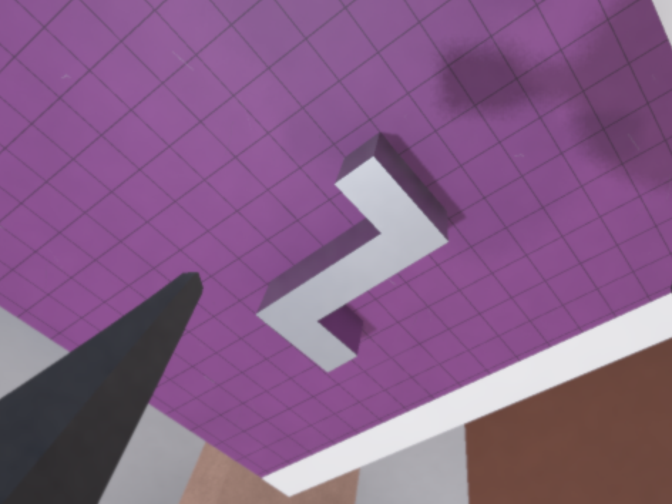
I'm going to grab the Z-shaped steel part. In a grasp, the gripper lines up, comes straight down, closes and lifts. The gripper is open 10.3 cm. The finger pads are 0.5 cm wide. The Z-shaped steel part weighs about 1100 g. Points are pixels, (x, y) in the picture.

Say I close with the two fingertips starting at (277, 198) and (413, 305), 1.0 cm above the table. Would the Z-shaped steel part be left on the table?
No
